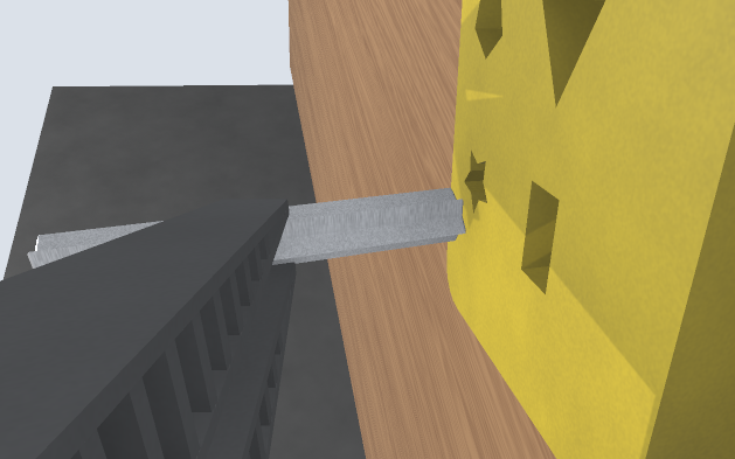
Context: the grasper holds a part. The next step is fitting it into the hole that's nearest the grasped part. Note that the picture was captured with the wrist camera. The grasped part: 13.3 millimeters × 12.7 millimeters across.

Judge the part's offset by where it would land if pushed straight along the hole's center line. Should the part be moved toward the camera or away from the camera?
toward the camera
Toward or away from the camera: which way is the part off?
Away from the camera
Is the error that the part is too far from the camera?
Yes
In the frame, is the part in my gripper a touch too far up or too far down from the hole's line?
down
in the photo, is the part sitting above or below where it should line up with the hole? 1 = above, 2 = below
2
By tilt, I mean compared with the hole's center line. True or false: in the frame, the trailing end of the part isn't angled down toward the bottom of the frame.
False
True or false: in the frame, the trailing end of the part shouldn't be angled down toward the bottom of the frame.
True
